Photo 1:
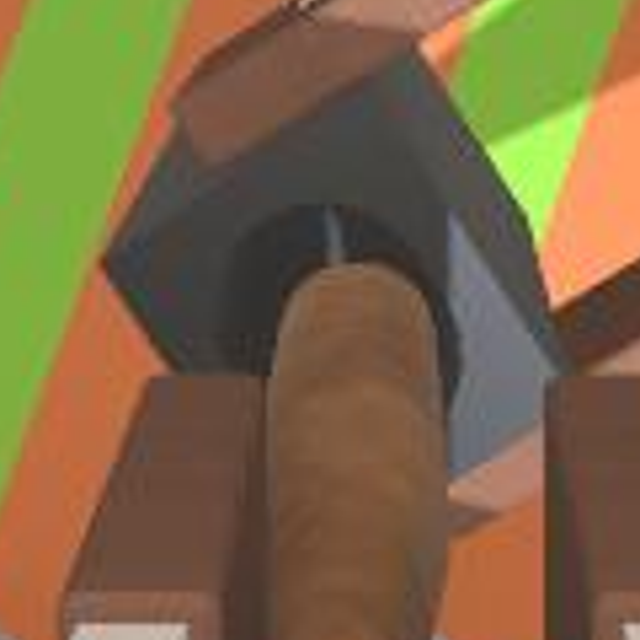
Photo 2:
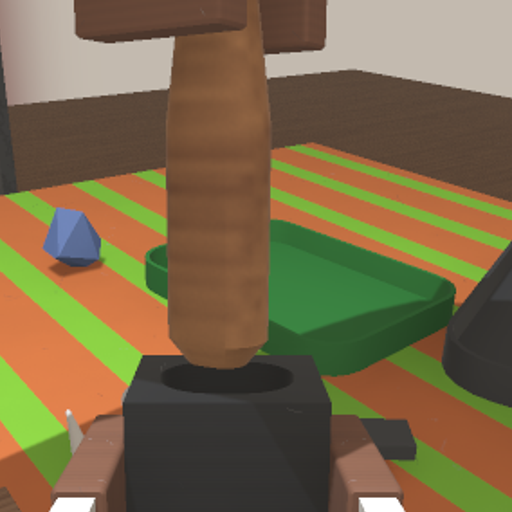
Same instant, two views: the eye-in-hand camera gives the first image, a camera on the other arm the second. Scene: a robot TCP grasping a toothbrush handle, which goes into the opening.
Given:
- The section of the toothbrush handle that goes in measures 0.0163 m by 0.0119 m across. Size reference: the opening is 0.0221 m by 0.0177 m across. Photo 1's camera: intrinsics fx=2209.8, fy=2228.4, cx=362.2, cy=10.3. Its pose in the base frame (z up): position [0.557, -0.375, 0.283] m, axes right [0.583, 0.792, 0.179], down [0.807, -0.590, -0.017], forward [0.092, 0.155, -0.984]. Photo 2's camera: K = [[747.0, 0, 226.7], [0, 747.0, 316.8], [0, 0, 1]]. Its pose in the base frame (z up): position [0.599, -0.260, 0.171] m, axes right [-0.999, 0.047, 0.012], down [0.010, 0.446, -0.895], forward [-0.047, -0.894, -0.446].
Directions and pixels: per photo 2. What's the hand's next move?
Roll the toothbrush handle 26° anticlockwise, as seen from its back end. Then slide it straight in.
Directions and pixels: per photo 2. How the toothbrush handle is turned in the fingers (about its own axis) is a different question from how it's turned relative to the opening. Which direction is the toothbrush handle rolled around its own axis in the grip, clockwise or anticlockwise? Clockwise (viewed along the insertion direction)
anticlockwise
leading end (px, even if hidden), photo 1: [361, 351]
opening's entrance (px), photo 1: [337, 334]
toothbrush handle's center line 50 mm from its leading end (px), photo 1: [348, 592]
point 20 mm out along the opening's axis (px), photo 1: [329, 411]
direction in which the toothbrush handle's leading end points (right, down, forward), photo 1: [0.01, -0.12, 0.99]
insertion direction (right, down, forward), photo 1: [0.02, -0.13, 0.99]
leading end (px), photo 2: [217, 361]
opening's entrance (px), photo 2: [227, 376]
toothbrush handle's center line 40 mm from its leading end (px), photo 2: [218, 101]
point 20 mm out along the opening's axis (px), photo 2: [227, 254]
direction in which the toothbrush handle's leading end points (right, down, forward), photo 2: [0.00, 0.97, 0.22]
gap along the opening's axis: 3.0 mm
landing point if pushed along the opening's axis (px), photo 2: [217, 379]
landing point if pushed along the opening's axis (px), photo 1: [362, 341]
